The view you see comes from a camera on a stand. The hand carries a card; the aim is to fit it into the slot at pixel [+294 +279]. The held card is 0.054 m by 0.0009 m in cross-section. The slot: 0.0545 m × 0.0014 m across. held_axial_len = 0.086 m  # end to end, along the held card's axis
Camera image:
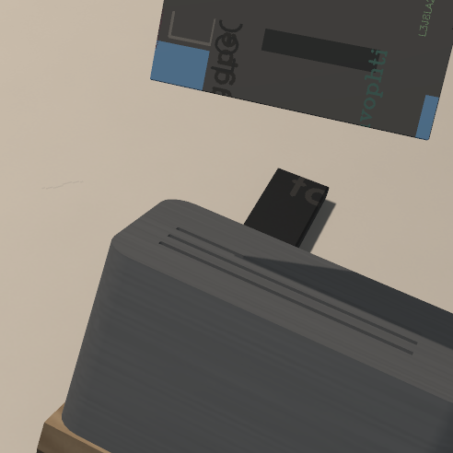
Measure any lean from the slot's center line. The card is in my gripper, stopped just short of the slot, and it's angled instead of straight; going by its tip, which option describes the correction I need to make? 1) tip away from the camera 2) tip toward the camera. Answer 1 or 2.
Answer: 1
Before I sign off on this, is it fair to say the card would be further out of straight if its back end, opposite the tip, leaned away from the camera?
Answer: Yes
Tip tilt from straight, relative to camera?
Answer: 9° toward the camera.
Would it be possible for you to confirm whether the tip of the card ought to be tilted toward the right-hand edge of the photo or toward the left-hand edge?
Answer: It ought to be tilted toward the left-hand edge.
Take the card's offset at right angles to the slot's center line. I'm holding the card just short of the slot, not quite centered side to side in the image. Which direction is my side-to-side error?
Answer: Leftward.
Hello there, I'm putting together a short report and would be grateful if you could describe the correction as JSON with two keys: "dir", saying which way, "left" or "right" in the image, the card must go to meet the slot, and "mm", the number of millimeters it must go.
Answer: {"dir": "right", "mm": 13.6}
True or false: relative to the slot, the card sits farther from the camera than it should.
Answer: False
